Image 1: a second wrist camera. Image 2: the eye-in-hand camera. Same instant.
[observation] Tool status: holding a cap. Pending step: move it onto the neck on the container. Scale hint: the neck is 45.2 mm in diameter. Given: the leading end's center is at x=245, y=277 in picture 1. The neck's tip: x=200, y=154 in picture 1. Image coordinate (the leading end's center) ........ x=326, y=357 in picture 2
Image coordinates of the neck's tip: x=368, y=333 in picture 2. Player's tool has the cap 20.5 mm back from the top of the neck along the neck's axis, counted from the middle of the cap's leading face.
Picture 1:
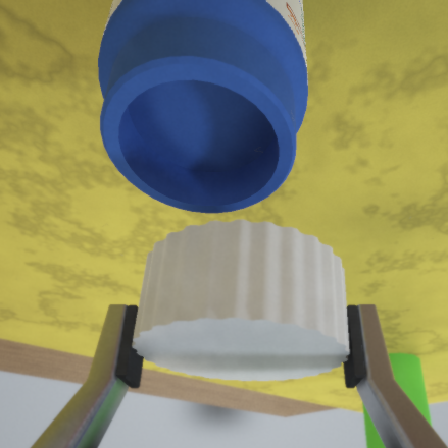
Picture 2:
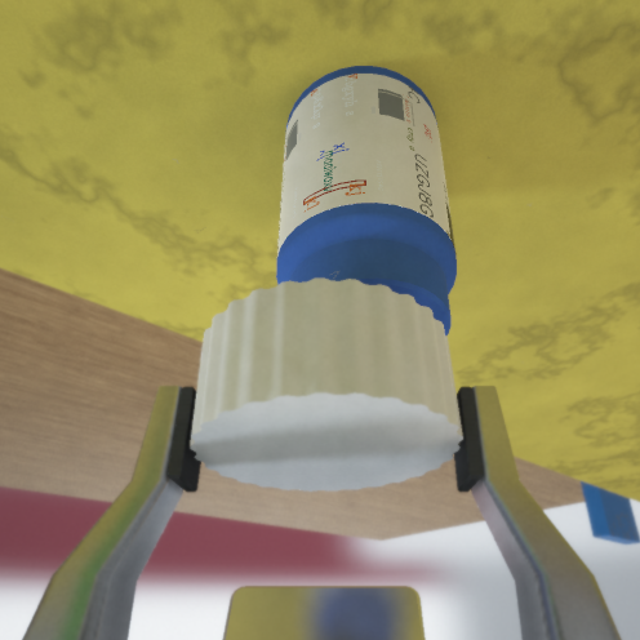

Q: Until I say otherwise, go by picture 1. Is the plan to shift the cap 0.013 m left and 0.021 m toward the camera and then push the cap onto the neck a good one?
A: Yes. It's already straight, so go ahead.
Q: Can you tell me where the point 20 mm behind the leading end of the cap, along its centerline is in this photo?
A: x=241, y=349
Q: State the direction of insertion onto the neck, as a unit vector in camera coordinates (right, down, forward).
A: [0.01, -0.90, 0.43]
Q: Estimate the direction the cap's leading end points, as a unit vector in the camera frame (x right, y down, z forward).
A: [0.03, -0.91, 0.40]
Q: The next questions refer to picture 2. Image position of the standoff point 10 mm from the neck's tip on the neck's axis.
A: x=369, y=365
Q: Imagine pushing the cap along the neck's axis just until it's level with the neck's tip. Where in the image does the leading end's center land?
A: x=327, y=281
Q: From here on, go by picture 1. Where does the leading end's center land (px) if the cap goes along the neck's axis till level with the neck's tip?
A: x=247, y=215
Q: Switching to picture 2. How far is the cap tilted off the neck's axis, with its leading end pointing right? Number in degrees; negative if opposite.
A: -1
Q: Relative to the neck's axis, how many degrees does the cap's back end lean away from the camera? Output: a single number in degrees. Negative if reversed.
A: -1
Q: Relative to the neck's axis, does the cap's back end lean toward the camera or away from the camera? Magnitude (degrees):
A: Toward, 1 degree
